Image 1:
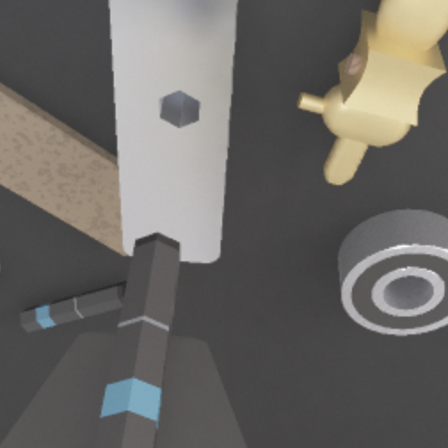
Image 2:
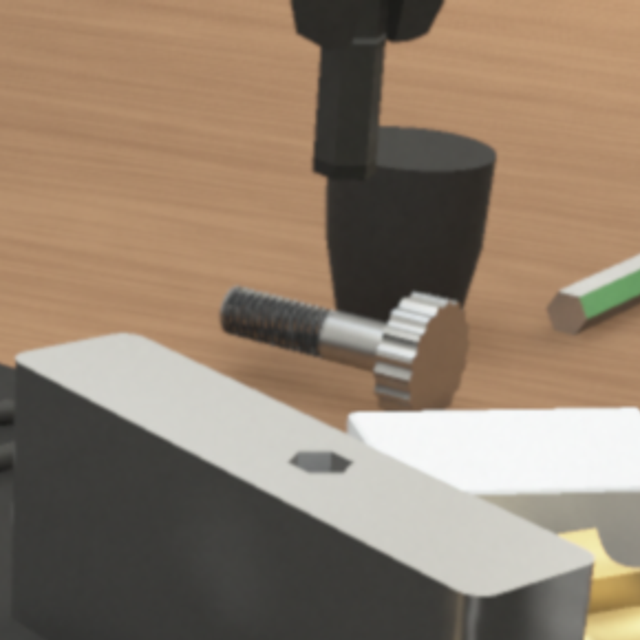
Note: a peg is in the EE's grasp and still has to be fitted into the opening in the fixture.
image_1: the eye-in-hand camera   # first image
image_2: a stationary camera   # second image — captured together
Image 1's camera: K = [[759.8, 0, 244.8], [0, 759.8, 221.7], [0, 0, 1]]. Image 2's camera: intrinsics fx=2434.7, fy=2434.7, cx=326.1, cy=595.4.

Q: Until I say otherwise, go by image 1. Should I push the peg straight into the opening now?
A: Yes. It's lined up and straight, so slide it straight in.
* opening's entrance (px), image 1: (179, 109)
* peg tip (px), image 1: (157, 250)
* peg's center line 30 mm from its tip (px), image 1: (132, 410)
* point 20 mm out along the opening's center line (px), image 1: (169, 172)
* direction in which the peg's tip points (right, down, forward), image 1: [0.03, -0.68, 0.73]
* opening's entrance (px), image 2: (320, 462)
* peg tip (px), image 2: (343, 172)
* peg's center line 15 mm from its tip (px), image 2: (352, 55)
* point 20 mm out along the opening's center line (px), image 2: (331, 320)
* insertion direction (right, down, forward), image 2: [-0.07, 0.90, 0.42]
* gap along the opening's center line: 40 mm
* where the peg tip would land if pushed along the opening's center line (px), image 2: (321, 461)
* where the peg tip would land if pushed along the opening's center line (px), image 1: (180, 109)
